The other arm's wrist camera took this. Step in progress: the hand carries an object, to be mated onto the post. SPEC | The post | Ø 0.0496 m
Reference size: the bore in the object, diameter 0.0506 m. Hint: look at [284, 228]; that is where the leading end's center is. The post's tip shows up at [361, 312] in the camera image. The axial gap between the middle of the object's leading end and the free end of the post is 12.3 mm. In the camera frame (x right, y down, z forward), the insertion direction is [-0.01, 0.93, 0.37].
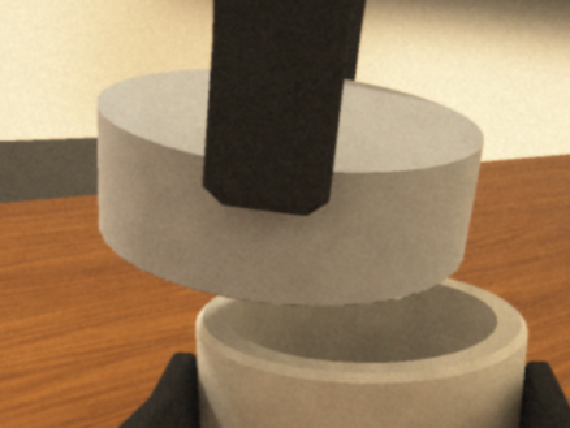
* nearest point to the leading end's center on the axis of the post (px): [363, 232]
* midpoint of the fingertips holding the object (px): [289, 165]
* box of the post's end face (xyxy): [202, 268, 521, 373]
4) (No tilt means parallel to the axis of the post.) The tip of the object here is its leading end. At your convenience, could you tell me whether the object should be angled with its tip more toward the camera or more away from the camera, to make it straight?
Toward
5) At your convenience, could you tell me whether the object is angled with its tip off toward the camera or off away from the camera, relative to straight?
Away
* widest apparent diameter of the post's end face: 319 px
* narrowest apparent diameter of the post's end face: 104 px
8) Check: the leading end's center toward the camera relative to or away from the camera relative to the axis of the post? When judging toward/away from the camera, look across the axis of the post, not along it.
away
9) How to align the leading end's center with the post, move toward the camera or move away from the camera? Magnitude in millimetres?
toward, 1.9 mm
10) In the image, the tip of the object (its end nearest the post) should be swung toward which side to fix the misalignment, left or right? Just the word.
right
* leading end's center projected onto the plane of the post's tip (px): [284, 307]
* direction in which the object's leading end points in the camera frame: [-0.10, 0.88, 0.47]
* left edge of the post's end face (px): [203, 311]
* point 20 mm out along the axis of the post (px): [364, 180]
